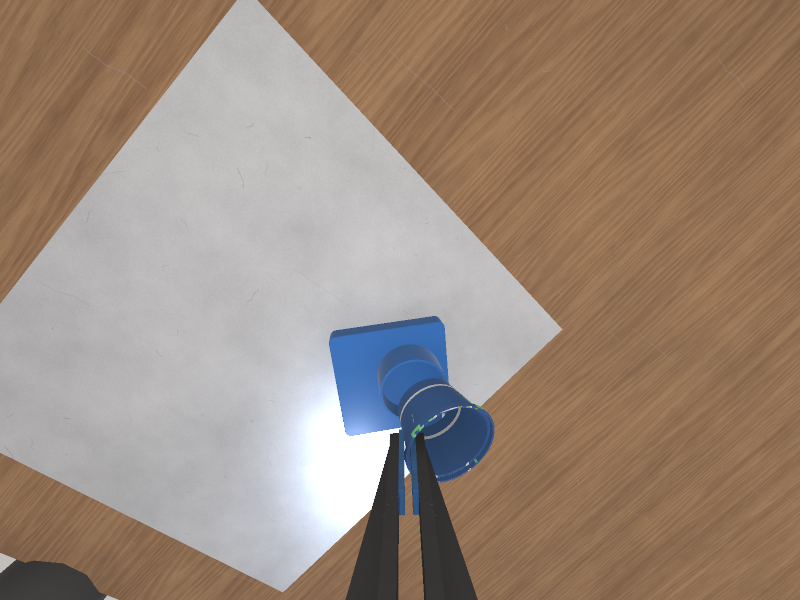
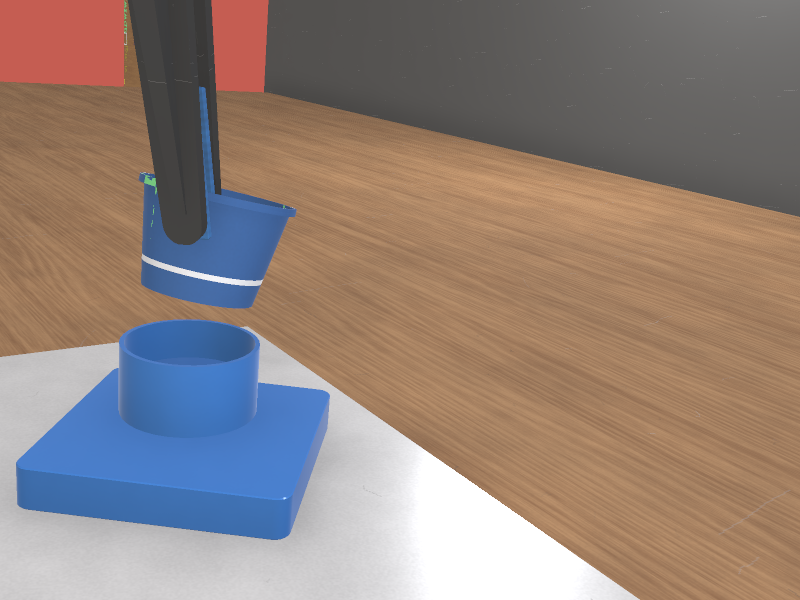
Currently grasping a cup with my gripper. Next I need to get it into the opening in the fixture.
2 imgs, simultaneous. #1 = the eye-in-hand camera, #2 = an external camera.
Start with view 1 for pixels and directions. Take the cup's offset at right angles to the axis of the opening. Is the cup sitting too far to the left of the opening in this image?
No
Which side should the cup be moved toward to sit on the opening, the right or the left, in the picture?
left
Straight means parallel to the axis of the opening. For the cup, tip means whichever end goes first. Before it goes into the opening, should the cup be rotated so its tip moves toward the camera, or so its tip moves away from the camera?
It should be rotated so its tip moves away from the camera.
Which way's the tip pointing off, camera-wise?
Toward the camera.
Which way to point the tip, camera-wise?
Away from the camera.
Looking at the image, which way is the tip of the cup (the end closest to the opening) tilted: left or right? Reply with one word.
left
